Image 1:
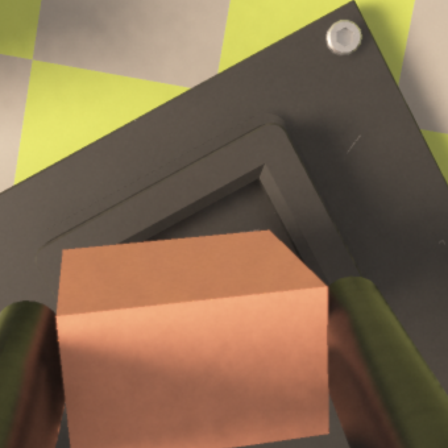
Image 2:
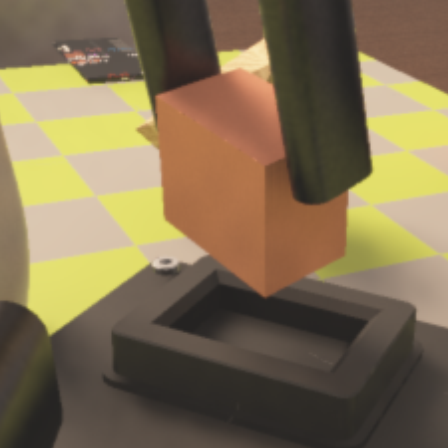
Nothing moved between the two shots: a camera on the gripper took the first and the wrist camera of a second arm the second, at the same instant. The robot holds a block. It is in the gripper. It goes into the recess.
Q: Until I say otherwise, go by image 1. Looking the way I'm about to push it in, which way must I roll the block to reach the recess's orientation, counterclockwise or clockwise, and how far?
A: Counterclockwise, 25°.
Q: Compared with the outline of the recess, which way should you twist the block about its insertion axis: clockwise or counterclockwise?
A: Twist it counterclockwise.
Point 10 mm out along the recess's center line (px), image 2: x=271, y=270
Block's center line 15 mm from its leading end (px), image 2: x=252, y=171
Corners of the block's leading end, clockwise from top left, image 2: x=163, y=219, x=242, y=185, x=345, y=255, x=264, y=297
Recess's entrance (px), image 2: x=269, y=316
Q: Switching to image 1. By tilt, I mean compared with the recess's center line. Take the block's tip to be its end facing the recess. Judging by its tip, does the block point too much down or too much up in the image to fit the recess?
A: up
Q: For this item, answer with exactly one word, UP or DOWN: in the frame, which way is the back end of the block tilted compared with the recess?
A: DOWN
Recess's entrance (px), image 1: x=205, y=278
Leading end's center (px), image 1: x=172, y=299
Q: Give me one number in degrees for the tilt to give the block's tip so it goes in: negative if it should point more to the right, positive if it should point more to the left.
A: -7°
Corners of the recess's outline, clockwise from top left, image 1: x=90, y=271, x=260, y=178, x=317, y=285, x=150, y=375
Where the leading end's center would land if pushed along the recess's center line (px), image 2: x=251, y=305
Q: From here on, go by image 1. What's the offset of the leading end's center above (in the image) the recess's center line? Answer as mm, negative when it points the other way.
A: -0.5
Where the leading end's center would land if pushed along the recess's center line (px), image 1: x=173, y=281
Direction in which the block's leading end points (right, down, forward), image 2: [-0.04, 0.85, 0.52]
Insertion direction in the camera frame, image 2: [-0.06, 0.93, 0.36]
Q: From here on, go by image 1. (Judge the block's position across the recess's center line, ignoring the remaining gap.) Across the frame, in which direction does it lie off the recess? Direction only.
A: left
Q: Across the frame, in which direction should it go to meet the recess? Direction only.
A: right
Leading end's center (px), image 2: x=252, y=237
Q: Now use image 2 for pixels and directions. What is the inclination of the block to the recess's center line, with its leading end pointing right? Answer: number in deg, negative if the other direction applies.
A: 2
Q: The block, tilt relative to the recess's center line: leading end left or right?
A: Right
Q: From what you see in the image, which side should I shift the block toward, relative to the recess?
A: The right
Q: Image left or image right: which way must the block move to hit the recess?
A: Image right
